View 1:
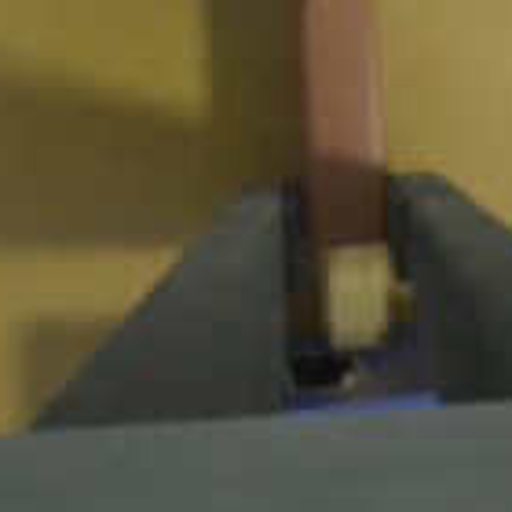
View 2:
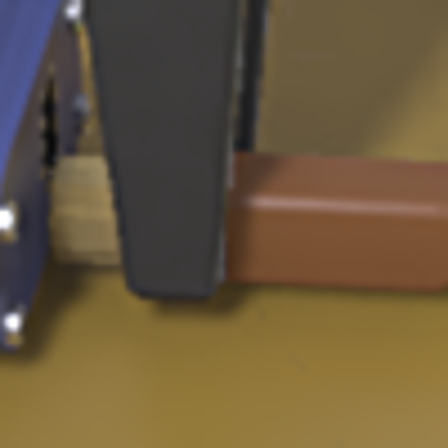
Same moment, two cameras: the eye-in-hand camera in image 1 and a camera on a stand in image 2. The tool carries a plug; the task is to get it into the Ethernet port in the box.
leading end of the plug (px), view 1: (349, 335)
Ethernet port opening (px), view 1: (315, 370)
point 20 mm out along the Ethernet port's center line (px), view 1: (307, 229)
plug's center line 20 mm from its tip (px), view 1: (342, 201)
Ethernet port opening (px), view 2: (50, 128)
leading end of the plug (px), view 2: (56, 208)
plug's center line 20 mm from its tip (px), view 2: (211, 216)
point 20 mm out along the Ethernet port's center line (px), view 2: (204, 135)
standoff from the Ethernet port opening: 1.5 mm
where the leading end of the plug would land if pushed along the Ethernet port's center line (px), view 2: (45, 208)
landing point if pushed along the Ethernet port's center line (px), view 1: (349, 344)

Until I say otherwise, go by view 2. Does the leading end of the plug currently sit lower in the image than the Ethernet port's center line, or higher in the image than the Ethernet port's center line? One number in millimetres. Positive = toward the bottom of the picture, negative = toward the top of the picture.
10.1

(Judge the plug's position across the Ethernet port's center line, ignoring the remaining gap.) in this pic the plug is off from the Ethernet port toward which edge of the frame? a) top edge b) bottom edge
b

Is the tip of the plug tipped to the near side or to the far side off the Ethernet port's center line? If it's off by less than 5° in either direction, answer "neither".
neither
